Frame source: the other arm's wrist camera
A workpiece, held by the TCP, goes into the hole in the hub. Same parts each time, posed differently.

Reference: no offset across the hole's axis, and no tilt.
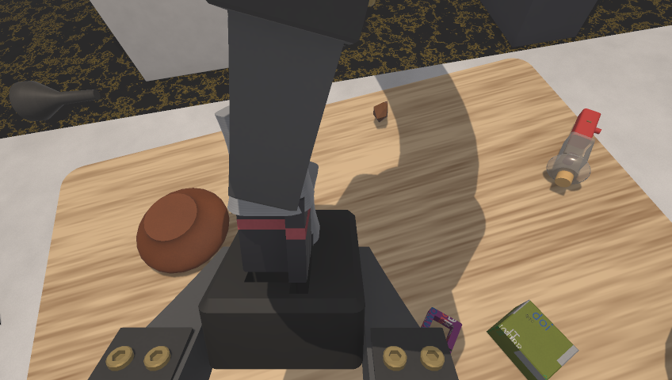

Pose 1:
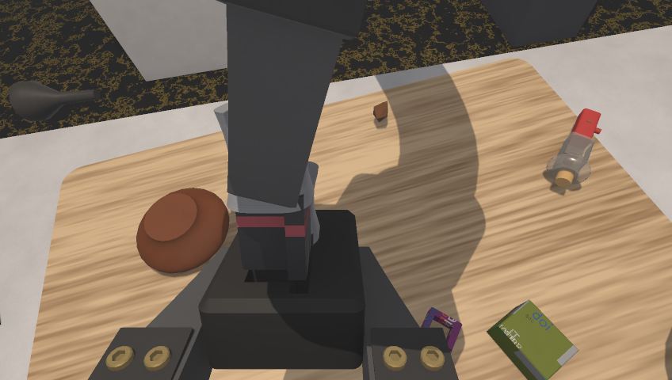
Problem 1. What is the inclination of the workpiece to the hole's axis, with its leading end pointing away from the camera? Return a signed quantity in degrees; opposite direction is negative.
0
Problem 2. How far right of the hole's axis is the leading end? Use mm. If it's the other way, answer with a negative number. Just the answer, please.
0
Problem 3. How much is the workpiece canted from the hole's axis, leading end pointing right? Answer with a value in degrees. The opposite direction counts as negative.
0
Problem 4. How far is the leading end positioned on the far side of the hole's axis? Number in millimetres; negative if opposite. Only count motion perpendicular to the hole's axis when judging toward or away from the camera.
0
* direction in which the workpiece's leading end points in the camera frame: [0.00, 0.92, 0.38]

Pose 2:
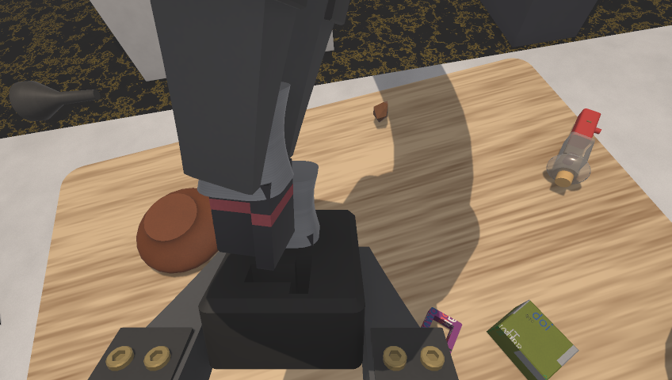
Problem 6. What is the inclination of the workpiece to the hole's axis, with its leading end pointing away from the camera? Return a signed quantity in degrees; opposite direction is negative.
3
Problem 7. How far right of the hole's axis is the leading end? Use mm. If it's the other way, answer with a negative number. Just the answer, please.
-5
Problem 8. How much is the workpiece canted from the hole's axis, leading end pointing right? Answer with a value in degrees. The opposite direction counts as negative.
0
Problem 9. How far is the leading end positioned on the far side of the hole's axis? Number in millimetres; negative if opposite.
1
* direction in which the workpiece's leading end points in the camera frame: [-0.02, 0.90, 0.44]

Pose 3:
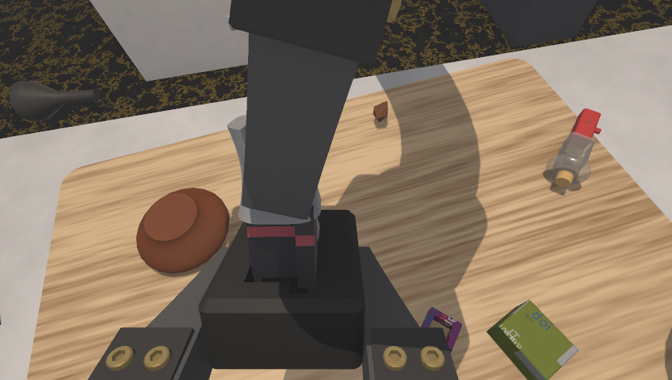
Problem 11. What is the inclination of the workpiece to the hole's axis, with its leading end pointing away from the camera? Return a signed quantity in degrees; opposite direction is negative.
0
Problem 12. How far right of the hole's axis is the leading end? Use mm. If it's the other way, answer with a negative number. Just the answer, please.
2
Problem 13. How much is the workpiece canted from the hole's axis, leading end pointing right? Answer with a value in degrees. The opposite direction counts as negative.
0
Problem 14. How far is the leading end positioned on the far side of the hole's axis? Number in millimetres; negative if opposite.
1
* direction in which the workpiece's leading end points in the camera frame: [0.00, 0.92, 0.39]

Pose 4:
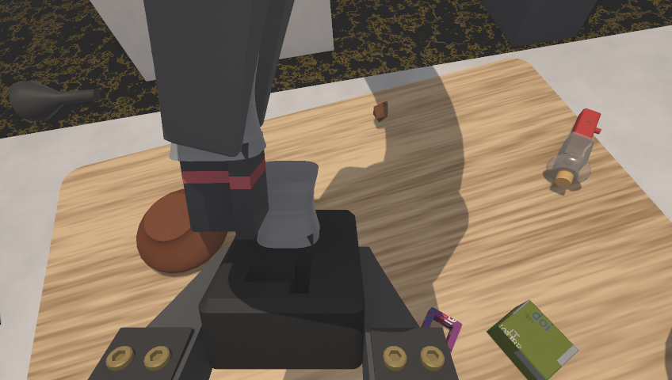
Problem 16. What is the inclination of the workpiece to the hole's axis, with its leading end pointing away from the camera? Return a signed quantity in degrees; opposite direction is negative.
-3
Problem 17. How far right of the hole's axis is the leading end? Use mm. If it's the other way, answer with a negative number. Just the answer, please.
-11
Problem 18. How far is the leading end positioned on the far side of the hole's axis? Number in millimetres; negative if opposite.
3
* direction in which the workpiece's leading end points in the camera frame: [0.01, 0.94, 0.33]

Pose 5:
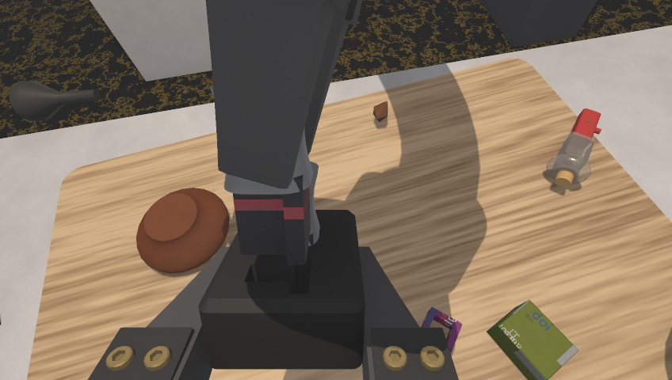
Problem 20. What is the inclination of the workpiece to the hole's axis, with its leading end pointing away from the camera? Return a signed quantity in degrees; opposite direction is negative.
0
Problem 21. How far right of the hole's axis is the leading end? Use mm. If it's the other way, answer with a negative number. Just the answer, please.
0
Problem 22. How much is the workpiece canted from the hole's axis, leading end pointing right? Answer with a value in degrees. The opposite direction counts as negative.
0
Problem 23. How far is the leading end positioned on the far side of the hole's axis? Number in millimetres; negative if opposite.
0
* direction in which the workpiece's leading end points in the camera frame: [0.00, 0.92, 0.39]

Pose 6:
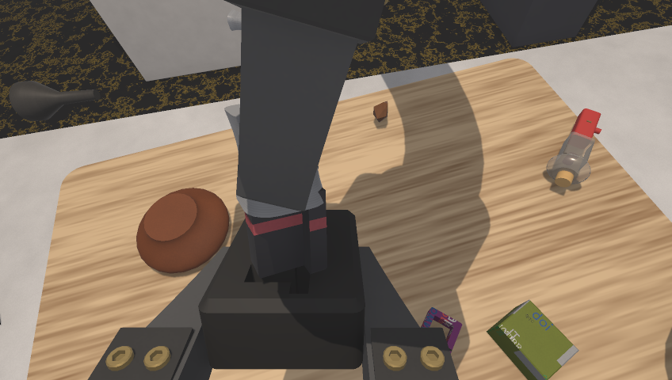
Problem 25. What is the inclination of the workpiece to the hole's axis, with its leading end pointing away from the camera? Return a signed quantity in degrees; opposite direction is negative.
0
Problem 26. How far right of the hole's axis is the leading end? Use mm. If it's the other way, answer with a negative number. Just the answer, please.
2
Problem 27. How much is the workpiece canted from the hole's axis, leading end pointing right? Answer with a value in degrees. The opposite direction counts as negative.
1
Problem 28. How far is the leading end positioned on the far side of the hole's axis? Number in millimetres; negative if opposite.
0
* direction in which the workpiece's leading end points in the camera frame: [0.01, 0.92, 0.39]

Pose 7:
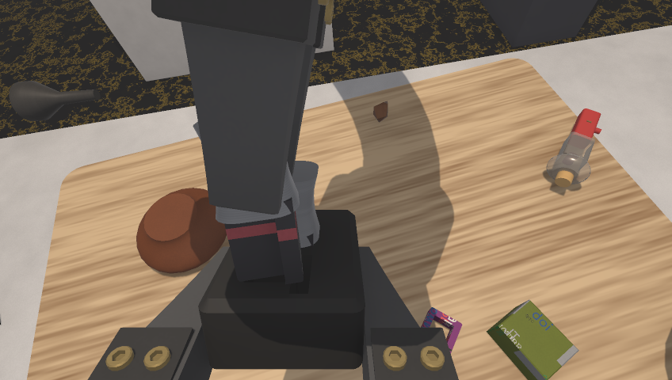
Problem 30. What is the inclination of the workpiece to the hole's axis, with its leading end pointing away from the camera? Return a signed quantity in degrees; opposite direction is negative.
-2
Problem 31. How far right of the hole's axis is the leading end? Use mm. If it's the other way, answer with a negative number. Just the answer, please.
-2
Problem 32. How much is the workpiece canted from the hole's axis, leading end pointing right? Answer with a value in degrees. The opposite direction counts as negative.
5
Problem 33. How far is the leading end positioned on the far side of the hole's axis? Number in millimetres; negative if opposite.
0
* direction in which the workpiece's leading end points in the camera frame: [0.09, 0.92, 0.37]
